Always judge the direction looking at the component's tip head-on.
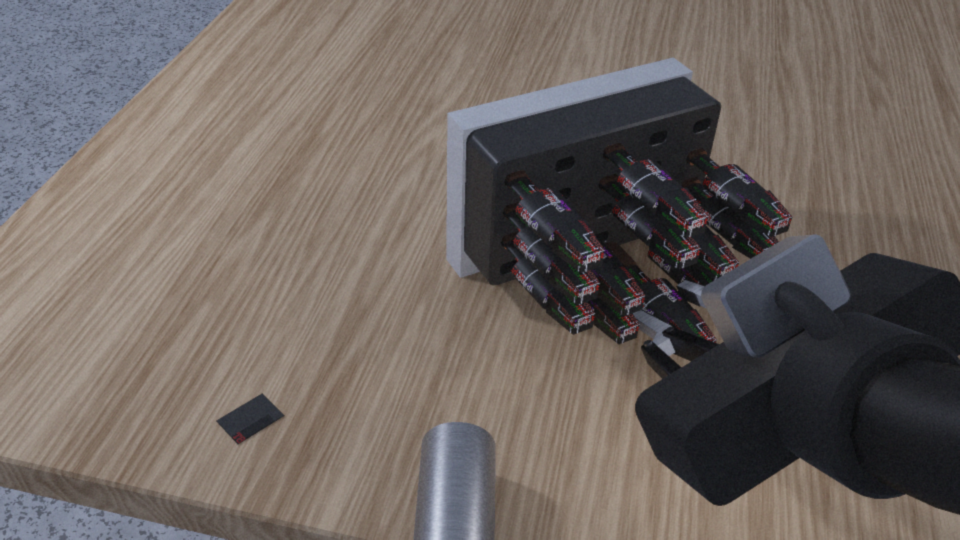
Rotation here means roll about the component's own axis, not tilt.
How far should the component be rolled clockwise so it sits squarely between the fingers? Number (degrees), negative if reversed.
+16

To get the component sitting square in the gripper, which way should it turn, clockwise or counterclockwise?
Clockwise
